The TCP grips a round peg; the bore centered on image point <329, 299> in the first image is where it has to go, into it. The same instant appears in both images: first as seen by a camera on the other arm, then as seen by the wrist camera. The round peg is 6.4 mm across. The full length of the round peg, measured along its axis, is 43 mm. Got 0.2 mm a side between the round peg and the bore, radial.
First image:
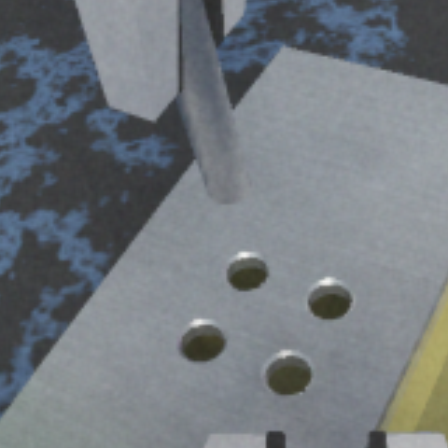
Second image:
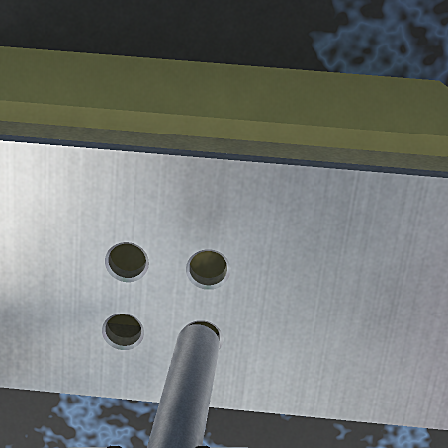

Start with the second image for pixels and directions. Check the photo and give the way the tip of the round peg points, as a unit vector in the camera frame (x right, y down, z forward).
[0.18, -0.35, 0.92]
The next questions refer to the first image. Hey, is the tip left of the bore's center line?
yes
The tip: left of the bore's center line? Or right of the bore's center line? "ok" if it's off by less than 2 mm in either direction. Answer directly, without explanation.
left
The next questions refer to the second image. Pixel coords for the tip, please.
(198, 343)
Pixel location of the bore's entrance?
(201, 339)
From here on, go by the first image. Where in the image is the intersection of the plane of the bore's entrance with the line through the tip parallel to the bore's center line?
(248, 279)
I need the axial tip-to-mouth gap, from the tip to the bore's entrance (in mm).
21.3
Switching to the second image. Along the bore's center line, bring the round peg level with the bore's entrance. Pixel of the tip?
(200, 274)
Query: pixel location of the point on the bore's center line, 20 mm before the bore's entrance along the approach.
(199, 411)
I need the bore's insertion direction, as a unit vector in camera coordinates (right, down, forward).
[0.07, -0.36, 0.93]
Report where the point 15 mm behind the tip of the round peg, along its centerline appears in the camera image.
(183, 408)
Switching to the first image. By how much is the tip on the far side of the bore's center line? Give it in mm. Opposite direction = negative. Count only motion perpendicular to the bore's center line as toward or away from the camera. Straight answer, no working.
+6.2
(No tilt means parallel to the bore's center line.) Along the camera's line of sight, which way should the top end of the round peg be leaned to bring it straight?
Away from the camera
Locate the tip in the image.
(229, 186)
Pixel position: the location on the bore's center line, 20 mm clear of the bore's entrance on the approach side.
(320, 212)
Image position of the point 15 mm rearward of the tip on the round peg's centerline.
(207, 114)
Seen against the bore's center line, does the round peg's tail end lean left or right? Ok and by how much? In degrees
3° left
